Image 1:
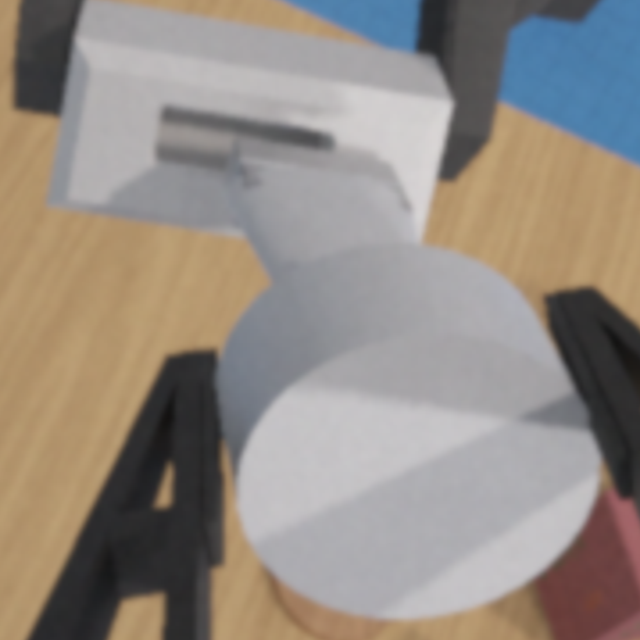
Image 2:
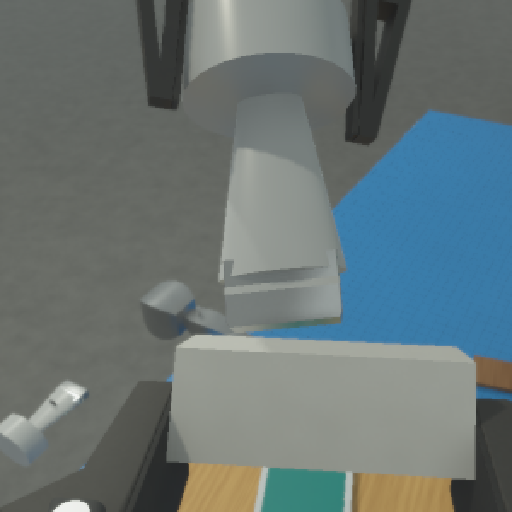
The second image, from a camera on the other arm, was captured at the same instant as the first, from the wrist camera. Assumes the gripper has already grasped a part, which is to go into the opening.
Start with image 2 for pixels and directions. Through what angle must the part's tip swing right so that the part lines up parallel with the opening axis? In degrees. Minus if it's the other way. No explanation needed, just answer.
-8
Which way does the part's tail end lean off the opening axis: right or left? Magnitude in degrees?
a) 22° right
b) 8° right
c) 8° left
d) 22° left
c
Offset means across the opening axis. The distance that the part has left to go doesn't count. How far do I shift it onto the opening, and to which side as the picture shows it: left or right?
8.1 mm to the right
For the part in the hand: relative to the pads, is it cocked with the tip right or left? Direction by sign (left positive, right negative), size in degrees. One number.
-6
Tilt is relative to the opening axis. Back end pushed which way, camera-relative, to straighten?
Toward the camera.
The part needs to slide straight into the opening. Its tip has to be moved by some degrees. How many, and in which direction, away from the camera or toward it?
4 degrees, away from the camera.
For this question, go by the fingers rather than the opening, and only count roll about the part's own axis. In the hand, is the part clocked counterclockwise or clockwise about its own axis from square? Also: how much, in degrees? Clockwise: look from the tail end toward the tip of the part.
Clockwise, 23°
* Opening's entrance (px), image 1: (241, 149)
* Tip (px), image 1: (307, 170)
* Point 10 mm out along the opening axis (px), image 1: (242, 181)
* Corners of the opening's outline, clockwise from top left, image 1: (161, 108), (331, 136), (319, 189), (151, 162)
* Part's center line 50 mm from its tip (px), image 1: (399, 419)
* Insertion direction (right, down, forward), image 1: [-0.05, -0.22, 0.97]
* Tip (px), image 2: (286, 325)
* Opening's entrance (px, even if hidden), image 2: (331, 344)
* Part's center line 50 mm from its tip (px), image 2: (267, 71)
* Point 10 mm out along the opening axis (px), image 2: (334, 287)
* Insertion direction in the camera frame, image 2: [-0.05, 0.99, -0.16]
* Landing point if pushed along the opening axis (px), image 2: (285, 342)
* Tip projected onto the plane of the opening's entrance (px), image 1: (306, 160)
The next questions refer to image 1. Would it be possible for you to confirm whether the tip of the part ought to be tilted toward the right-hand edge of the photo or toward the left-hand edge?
It ought to be tilted toward the right-hand edge.
